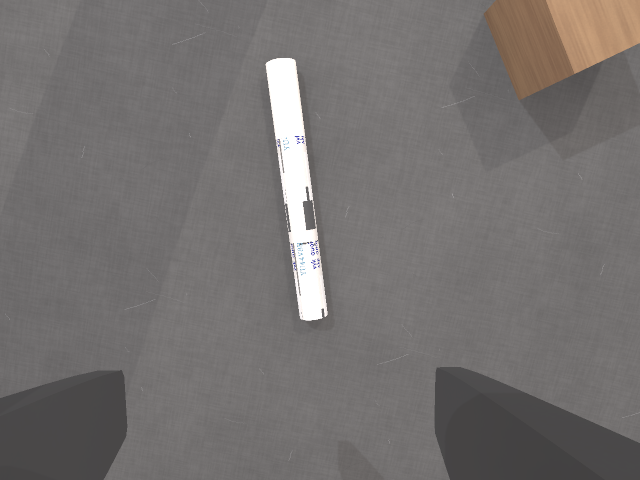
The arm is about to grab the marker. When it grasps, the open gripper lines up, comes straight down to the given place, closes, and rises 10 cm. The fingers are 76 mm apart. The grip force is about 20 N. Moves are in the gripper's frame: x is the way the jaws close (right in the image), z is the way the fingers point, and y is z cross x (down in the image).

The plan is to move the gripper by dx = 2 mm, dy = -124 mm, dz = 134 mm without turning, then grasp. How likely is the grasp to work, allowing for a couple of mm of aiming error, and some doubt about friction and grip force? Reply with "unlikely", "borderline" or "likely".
likely
